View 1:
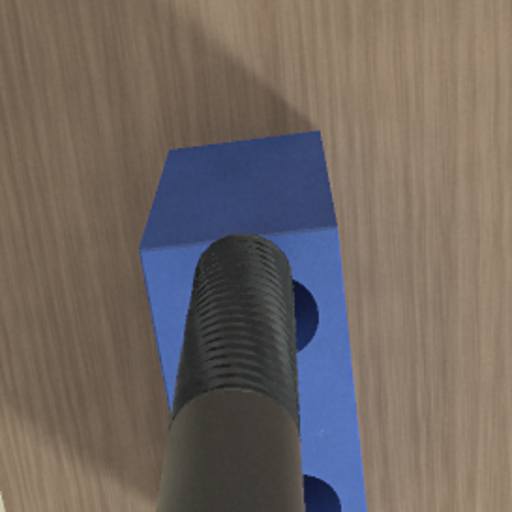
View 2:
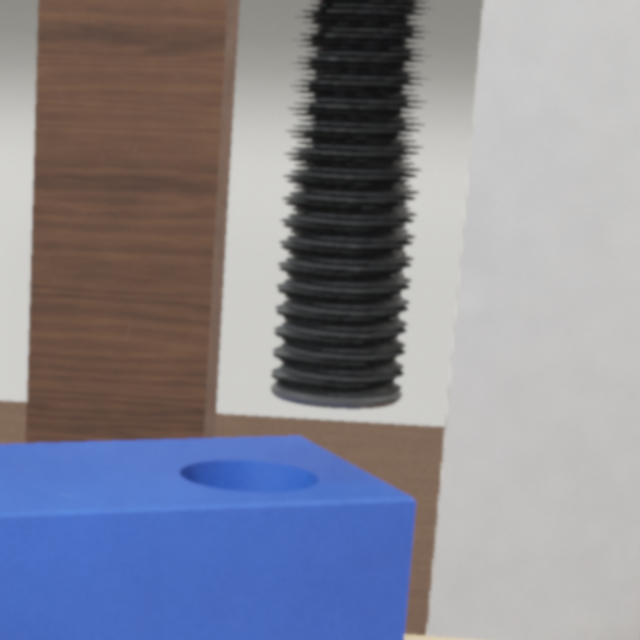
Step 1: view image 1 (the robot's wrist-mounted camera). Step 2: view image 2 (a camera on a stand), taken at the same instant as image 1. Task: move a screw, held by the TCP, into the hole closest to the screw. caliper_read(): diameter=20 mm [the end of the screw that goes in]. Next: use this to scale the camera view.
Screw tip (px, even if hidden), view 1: (242, 277)
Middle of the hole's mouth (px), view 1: (271, 317)
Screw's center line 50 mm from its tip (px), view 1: (236, 401)
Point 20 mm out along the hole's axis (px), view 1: (272, 360)
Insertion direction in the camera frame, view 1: [0.03, -0.42, 0.91]
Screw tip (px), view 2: (335, 397)
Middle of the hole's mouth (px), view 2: (248, 475)
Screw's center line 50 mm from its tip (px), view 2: (361, 48)
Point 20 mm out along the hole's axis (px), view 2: (257, 339)
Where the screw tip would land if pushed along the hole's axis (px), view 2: (330, 466)
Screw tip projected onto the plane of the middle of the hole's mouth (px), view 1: (244, 257)

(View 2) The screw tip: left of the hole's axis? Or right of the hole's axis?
Right

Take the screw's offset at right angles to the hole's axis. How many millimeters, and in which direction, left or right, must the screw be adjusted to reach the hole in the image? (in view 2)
12 mm, left

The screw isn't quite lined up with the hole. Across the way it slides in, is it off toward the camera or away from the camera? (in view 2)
away

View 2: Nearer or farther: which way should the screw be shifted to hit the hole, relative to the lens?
Nearer
